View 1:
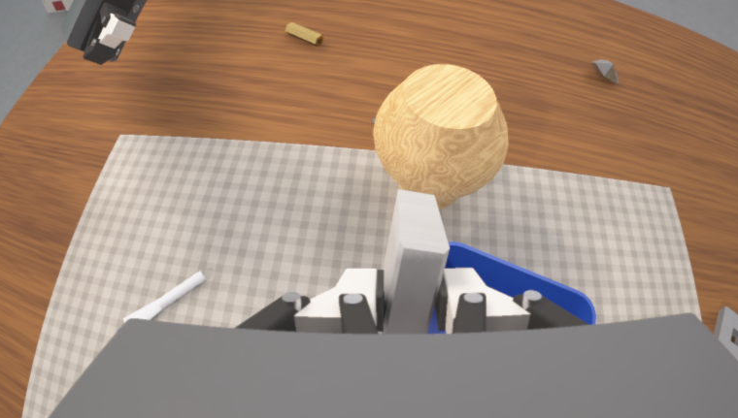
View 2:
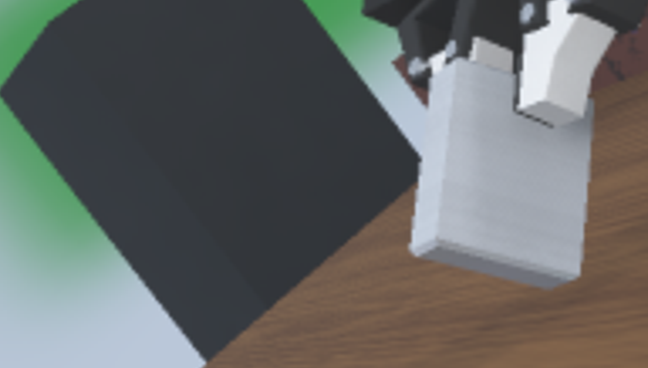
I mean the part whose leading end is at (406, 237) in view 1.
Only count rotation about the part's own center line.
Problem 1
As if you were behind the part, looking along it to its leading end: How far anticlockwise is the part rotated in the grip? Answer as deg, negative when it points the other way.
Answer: -10

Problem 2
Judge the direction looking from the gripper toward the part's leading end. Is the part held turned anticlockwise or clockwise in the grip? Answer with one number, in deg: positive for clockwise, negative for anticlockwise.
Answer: +10

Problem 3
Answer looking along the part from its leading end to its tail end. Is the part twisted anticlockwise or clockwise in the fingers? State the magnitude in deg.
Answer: 10° anticlockwise
